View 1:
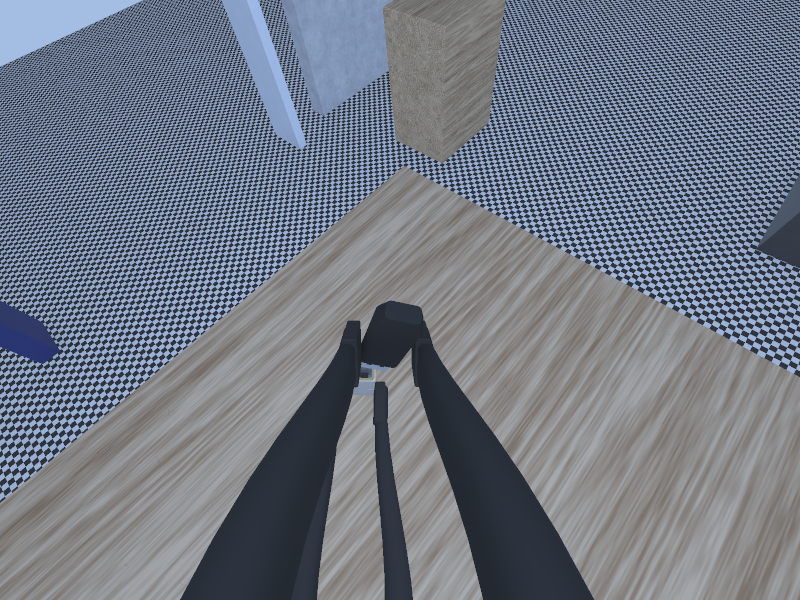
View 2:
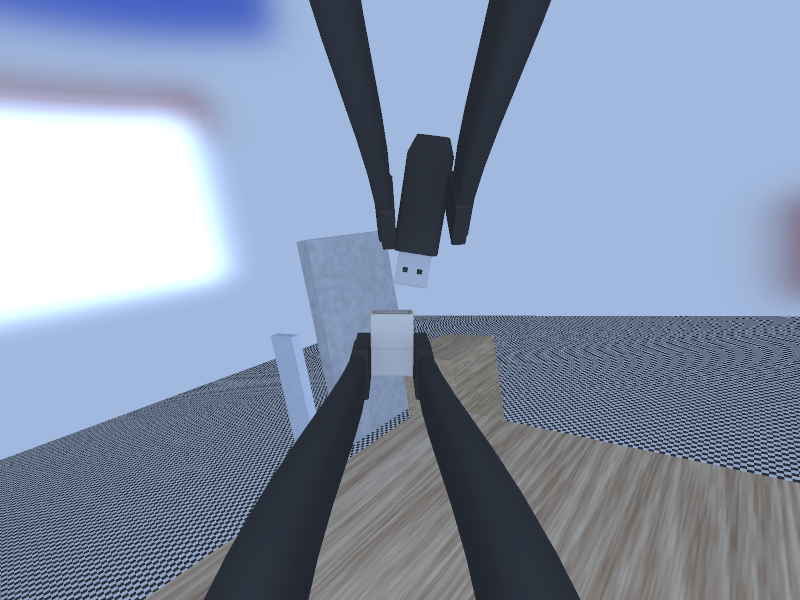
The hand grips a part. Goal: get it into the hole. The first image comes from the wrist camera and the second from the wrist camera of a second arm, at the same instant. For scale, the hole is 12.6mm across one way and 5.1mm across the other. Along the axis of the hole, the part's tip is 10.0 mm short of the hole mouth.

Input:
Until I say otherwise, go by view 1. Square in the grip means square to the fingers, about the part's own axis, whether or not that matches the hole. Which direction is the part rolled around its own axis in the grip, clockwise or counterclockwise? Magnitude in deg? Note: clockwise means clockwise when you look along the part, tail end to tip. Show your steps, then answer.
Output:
Across its tip, its midline runs from (359, 361) to (387, 366)
Square in the fingers, that would run from (359, 363) to (387, 365)
So it's rolled about 7° clockwise
So: 7° clockwise
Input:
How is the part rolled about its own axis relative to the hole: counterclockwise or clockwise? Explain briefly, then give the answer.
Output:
Across its tip, its midline runs from (359, 361) to (387, 366)
Matched to the hole, that would run from (359, 363) to (387, 365)
So it's rolled about 7° clockwise
So: clockwise
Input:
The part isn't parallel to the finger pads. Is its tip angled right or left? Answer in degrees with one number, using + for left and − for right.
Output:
12
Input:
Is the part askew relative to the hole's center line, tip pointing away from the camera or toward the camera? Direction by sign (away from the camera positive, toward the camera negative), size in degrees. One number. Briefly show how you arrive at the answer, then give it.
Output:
Tip at (373, 364)
50 mm back along its center line: (402, 314)
If it were straight, that would be at (379, 310)
The difference has a component of 2.8 px toward the camera
At about 2.88 px/mm, that's 2.8 / 2.88 = 1.0 mm
Its tail end leans asin(1.0 / 50) = 1° that way, so its tip points away from the camera
So: 1
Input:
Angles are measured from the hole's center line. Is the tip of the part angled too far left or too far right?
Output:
Too far left
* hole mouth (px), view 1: (357, 372)
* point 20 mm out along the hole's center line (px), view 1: (357, 356)
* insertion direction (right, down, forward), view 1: [-0.08, 0.48, 0.88]
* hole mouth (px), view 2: (392, 311)
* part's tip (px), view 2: (410, 285)
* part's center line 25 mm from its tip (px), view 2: (421, 216)
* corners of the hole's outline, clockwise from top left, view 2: (375, 310), (408, 310), (409, 313), (374, 313)
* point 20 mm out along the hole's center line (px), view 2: (392, 258)
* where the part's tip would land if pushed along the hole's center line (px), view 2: (410, 311)
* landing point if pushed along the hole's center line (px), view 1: (372, 371)
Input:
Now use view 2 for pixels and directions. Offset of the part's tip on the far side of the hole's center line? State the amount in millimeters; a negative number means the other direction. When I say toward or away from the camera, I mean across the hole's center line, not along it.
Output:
0.5
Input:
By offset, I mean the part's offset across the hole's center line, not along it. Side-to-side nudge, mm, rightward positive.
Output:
-6.7 mm
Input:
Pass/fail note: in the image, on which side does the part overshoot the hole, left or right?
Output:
Right
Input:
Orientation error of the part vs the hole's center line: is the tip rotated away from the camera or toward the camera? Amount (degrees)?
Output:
1° away
